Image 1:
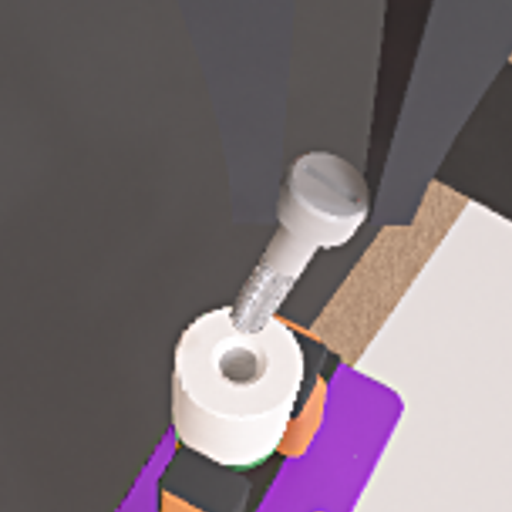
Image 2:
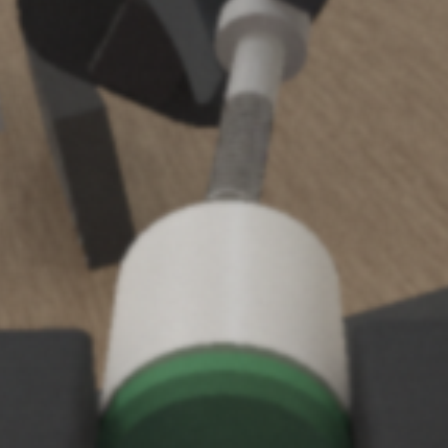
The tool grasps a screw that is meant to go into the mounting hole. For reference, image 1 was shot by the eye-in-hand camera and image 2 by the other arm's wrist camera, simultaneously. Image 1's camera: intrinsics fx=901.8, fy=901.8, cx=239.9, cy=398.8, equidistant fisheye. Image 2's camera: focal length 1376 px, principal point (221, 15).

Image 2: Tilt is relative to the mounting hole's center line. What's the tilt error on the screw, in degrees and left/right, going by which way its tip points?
7° left
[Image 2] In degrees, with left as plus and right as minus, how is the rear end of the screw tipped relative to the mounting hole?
-7°
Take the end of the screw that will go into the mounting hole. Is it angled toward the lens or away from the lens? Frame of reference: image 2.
Away from the lens
